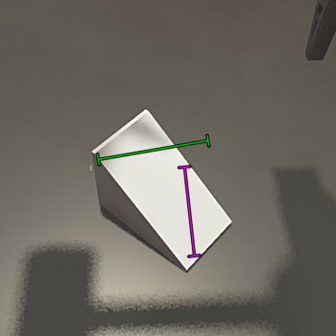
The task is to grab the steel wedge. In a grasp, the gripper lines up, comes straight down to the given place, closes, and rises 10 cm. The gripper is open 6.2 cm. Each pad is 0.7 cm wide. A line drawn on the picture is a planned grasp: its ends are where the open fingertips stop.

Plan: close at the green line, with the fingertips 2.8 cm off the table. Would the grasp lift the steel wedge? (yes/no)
no
